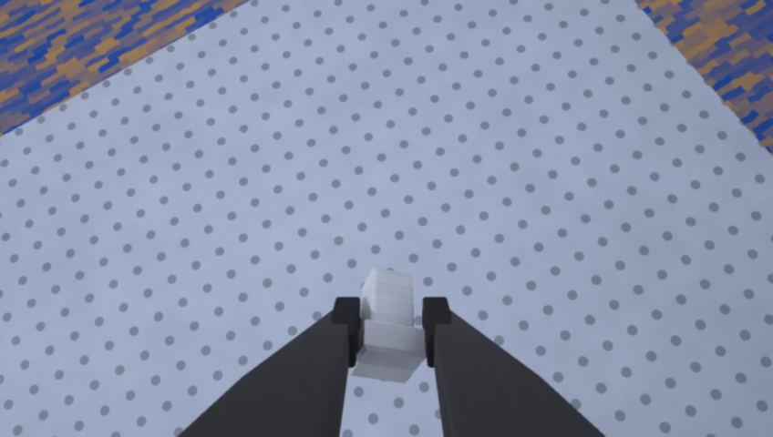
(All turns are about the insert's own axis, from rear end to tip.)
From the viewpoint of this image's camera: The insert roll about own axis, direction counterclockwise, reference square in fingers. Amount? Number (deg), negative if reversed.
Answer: -18

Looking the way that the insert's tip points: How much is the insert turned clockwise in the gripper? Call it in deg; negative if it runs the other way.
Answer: 18

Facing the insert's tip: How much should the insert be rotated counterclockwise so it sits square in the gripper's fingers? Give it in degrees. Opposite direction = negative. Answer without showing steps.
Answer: -18

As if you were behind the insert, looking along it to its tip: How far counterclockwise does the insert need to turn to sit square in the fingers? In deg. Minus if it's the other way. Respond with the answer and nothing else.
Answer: 18
